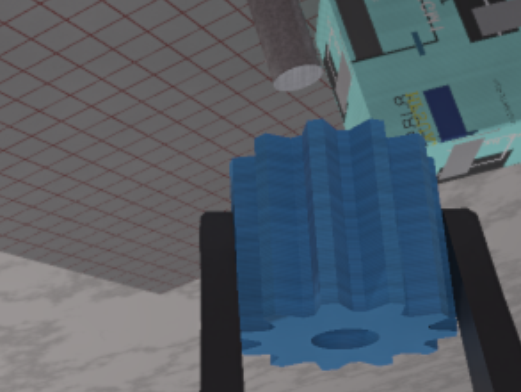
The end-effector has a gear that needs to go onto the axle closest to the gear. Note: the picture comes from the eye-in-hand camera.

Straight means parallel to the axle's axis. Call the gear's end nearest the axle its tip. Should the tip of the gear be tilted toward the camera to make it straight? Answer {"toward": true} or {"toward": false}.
{"toward": true}
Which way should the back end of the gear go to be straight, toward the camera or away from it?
Away from the camera, by 7°.
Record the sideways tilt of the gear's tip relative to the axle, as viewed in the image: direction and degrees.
Right, 12°
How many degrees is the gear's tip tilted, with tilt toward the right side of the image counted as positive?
12°
